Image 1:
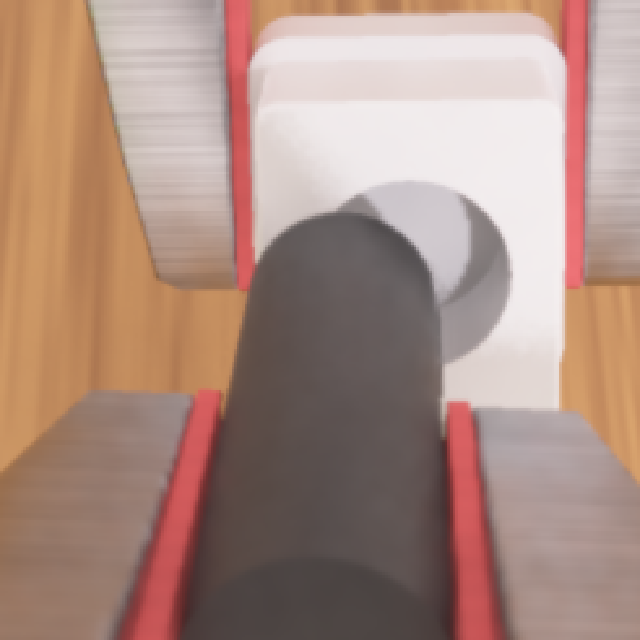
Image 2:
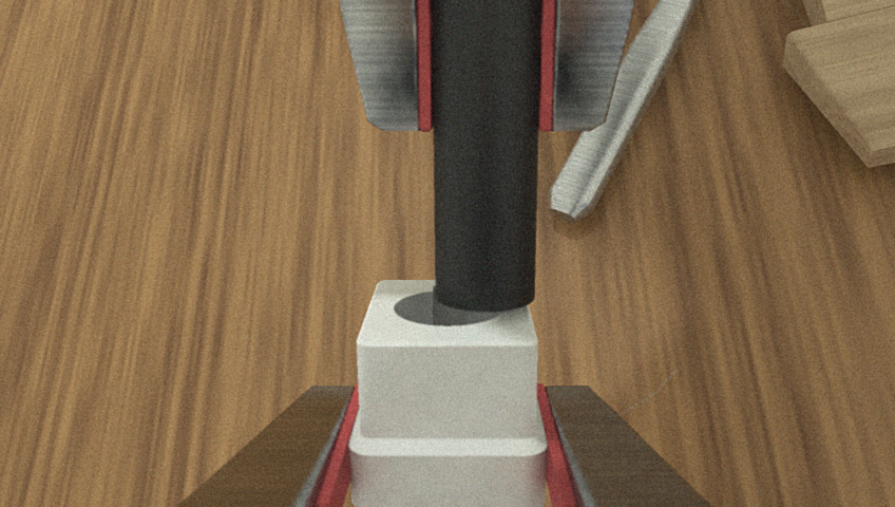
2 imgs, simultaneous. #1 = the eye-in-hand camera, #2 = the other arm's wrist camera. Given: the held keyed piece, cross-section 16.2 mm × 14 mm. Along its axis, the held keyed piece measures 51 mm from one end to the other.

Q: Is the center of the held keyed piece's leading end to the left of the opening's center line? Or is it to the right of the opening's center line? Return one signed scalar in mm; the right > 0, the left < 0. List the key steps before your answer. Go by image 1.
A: Tip at [341, 300], opening at [409, 276]
Gap along the axis ≈ 1.2 mm
Pushed straight in, it lands at [342, 294]
Its miss has a component of 67.4 px to the left
Scale that way ≈ 13.37 px/mm
Offset = 67.4 / 13.37 = 5.0 mm
Answer: -5.0
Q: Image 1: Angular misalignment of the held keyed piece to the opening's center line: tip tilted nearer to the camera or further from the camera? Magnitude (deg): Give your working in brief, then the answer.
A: If it were straight, the held keyed piece would be seen about 22° from end-on
It's seen about 22° from end-on
Its back end leans 22 - 22 = 0°
Answer: 0°
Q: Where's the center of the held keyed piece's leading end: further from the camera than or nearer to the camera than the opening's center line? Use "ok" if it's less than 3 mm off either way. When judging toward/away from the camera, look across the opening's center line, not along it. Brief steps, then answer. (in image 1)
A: Image 1: tip at [341, 300], opening at [409, 276]
Image 2: tip at [484, 295], opening at [448, 307]
Let g be the gap along the axis, d the offset away from image 1's camera, and s the offset to the right in image 1
s ≈ -5.0 mm
In image 1 it looks 1.6 mm out along the axis: 0.35 g + 0.93 d + 0.05 s = 1.6
In image 2 it looks 1.6 mm out along the axis: 0.95 g + 0.32 d + 0.02 s = 1.6
Solving: g = 1.3 mm, d = 1.5 mm
Answer: ok
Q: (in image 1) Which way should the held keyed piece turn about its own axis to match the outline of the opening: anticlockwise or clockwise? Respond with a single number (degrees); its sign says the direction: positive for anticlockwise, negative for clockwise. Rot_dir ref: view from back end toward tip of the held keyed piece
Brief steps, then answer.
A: Across its tip, its midline runs from [249, 296] to [434, 304]
Matched to the opening, that would run from [249, 301] to [434, 299]
So it's rolled about 3° clockwise
Answer: 3
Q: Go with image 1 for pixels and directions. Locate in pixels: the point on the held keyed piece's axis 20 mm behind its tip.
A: [333, 415]
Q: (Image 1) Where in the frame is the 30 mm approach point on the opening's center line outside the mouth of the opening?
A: [414, 456]
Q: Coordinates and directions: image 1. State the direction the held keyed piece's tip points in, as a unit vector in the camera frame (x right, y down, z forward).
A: [0.03, -0.28, 0.96]
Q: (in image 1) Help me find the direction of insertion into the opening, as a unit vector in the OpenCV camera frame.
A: [0.03, -0.28, 0.96]
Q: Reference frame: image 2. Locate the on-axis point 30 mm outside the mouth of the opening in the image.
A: [446, 86]
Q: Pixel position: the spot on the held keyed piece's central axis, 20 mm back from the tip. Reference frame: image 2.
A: [485, 152]
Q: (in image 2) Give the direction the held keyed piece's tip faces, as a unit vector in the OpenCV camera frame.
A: [0.01, 0.97, 0.26]
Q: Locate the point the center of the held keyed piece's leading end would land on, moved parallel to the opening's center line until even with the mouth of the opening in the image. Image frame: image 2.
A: [484, 303]
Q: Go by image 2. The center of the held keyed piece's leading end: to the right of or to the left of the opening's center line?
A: Right
